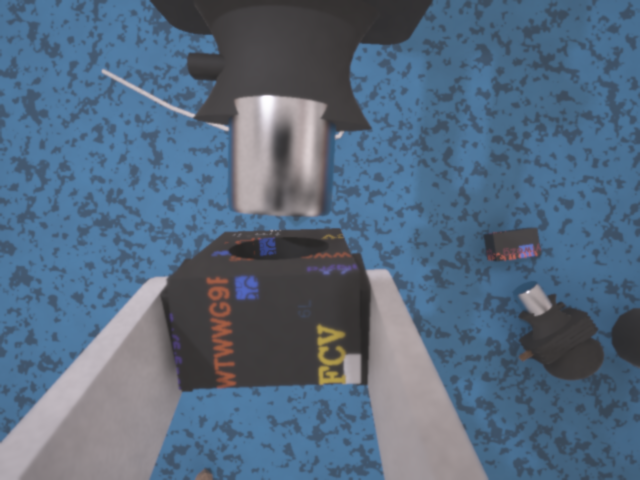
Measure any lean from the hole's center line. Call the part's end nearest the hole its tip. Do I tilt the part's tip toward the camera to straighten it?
No.
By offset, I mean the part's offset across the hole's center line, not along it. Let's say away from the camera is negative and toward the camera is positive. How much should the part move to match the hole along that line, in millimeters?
-1.9 mm
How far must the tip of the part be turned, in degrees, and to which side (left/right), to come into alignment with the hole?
5 degrees, right
